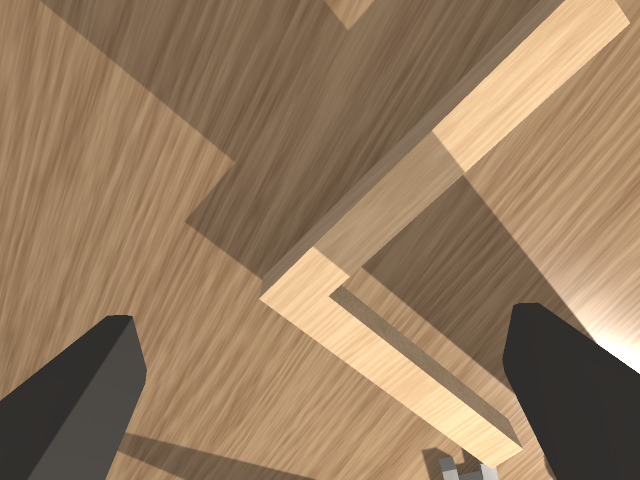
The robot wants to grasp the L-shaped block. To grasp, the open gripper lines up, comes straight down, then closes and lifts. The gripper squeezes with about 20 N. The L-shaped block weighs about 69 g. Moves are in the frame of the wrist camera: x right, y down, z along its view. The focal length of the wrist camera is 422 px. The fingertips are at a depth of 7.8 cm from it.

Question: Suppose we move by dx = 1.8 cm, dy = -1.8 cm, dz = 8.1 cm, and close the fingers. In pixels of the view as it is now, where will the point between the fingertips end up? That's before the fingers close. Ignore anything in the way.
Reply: [368, 240]

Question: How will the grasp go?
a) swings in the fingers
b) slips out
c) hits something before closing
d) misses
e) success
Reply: d
